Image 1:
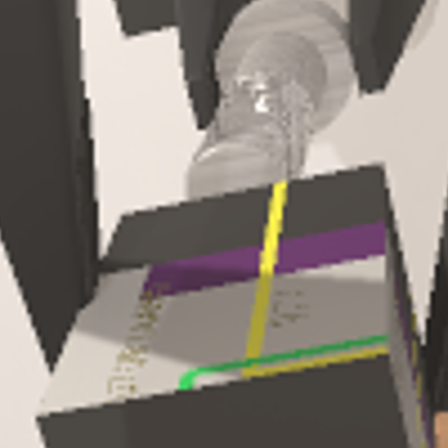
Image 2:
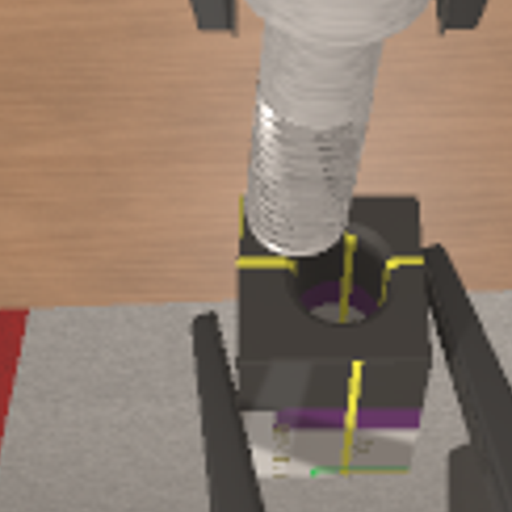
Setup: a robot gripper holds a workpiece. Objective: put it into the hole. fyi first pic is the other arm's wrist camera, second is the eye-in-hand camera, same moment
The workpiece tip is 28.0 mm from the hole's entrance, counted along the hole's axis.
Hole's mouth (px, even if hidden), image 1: [293, 300]
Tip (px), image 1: [237, 195]
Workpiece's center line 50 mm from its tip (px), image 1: [278, 87]
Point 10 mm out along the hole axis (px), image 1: [297, 267]
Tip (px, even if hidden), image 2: [296, 212]
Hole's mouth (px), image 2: [341, 272]
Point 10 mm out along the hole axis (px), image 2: [344, 242]
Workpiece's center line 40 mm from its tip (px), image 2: [320, 52]
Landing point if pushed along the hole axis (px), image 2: [292, 300]
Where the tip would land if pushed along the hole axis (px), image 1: [218, 277]

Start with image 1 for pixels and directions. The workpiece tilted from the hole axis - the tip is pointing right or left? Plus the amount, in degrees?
Left, 3.1 degrees

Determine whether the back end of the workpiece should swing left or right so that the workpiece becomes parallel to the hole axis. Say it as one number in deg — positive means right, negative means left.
-3.1

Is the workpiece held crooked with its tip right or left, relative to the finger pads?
Left

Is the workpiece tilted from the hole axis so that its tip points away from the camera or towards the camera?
Away

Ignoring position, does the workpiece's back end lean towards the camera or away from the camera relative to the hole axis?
Towards
